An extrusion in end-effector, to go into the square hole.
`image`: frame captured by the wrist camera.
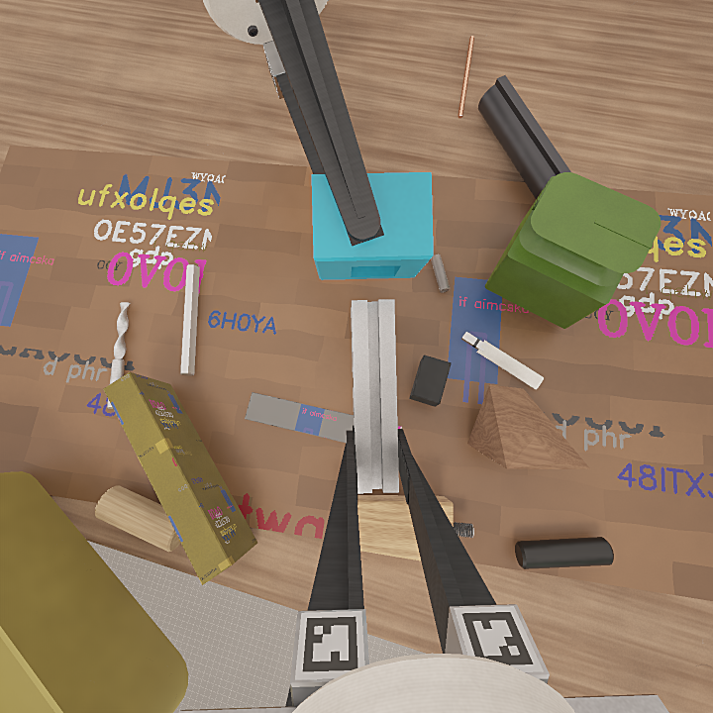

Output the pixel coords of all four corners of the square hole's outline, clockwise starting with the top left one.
(351, 266), (401, 265), (394, 276), (350, 277)
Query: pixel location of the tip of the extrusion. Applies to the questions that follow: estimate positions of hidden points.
(371, 303)
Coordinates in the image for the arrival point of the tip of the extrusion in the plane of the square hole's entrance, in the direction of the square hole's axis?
(370, 279)
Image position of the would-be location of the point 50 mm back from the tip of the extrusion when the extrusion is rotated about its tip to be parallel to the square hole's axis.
(373, 404)
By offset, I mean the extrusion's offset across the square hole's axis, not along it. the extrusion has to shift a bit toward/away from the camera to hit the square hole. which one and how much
toward, 16.5 mm
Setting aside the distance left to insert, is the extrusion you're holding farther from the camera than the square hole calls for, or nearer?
Farther
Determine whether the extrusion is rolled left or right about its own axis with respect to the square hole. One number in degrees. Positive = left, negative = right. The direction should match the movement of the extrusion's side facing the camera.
0
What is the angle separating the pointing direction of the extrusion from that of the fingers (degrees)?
70°
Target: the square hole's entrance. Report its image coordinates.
(374, 271)
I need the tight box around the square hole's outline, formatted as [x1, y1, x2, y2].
[350, 265, 401, 277]
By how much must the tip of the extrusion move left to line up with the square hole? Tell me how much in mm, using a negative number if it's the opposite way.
-1.8
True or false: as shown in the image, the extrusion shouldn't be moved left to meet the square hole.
True
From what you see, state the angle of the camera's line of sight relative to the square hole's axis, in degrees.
77°
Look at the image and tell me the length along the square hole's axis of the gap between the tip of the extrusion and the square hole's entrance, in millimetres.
11.5 mm
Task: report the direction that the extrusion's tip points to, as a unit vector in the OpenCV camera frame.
[-0.02, -1.00, 0.00]
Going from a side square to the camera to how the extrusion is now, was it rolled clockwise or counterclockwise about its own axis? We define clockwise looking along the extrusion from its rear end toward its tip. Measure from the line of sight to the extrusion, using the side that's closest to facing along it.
clockwise
